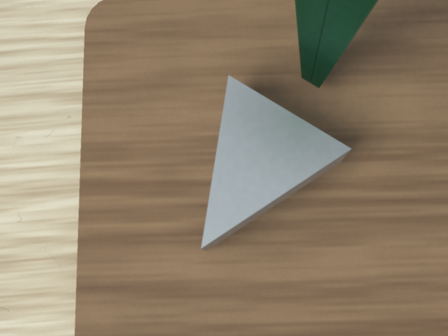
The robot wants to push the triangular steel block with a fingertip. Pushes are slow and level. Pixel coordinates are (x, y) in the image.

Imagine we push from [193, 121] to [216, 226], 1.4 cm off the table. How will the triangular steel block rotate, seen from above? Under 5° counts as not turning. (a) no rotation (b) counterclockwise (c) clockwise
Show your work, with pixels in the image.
In the image, it goes mostly down.
The center of mass is at [259, 162].
The push's line passes left of the center of mass.
Pushing down, left of the center of mass, turns it counterclockwise.
Answer: b
